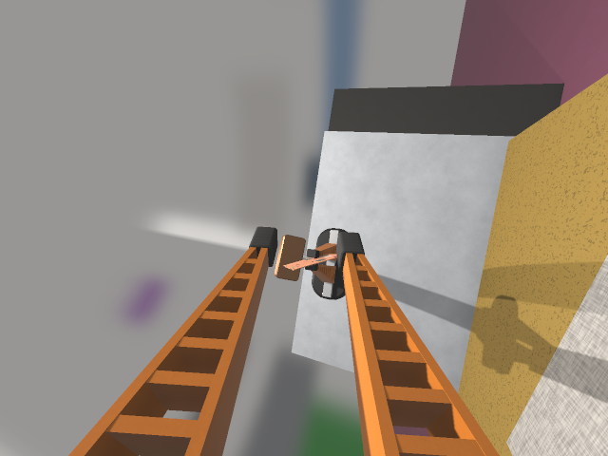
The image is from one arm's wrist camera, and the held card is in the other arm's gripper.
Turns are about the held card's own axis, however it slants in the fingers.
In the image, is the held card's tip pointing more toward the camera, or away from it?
Toward

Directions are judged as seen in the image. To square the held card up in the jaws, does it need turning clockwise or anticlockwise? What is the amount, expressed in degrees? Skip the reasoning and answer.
Clockwise, 23°
